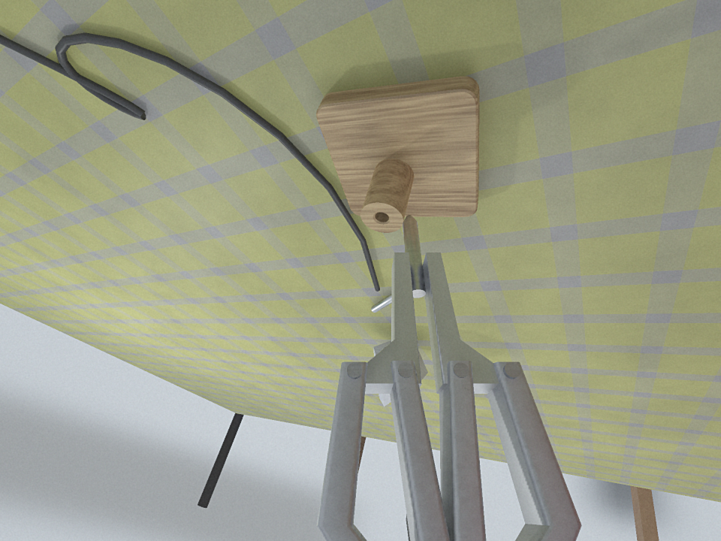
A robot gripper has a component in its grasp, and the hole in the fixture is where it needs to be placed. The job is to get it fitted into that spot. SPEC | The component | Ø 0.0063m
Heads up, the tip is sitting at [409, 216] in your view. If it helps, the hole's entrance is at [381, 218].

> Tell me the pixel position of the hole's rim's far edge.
[380, 223]
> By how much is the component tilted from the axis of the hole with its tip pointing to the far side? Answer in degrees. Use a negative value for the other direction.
1
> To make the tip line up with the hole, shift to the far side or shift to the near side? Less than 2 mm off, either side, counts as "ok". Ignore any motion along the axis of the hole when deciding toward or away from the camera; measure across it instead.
far side
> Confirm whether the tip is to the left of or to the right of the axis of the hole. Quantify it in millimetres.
11.3 mm right
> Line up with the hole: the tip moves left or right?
left
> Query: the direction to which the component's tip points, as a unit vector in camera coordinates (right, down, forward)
[0.00, -0.84, 0.54]
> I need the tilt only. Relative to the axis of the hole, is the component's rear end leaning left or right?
right
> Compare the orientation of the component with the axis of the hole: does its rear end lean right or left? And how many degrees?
14° right
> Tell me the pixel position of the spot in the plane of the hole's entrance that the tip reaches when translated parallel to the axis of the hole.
[409, 214]
